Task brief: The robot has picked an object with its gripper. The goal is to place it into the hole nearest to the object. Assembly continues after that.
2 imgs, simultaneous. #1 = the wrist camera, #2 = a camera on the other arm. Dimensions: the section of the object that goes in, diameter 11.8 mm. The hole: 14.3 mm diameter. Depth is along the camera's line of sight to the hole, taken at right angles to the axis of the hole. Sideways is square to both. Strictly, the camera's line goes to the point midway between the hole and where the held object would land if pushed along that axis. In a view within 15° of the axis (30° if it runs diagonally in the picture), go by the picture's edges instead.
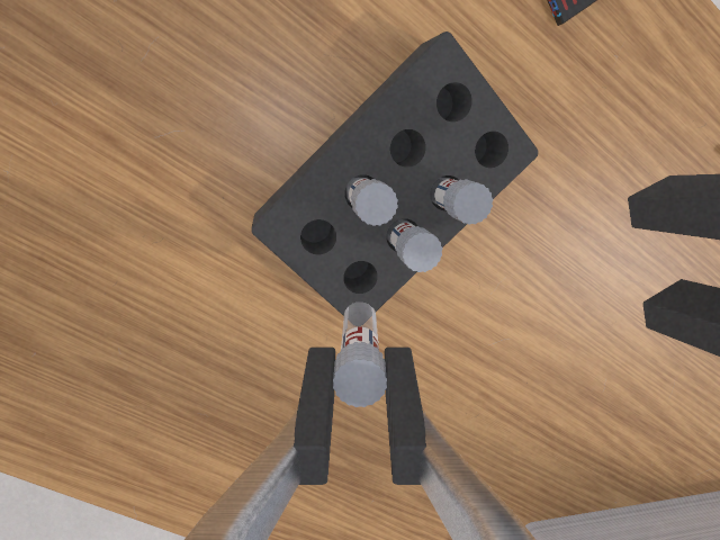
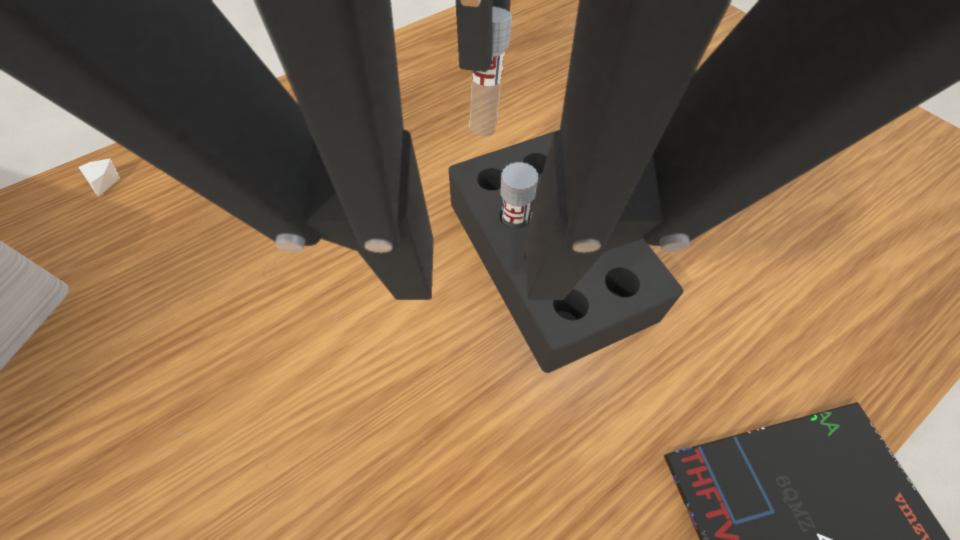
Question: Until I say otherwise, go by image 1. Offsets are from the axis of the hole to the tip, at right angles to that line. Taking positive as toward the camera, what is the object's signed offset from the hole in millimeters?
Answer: -3.9 mm
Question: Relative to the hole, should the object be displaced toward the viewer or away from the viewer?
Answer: Toward the viewer
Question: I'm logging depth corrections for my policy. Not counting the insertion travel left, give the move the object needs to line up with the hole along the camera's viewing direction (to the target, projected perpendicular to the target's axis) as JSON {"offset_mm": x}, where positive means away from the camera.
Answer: {"offset_mm": -3.9}
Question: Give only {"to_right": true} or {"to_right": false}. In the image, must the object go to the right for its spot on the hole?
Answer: {"to_right": true}
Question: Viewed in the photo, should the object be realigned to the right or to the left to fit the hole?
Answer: Right
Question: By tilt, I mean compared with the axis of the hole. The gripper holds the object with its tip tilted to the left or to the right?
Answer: The tip is tilted to the right.
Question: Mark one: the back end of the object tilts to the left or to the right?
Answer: left
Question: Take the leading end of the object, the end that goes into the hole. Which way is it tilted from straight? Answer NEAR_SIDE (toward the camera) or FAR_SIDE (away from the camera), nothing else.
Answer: FAR_SIDE
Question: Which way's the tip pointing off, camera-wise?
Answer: Away from the camera.
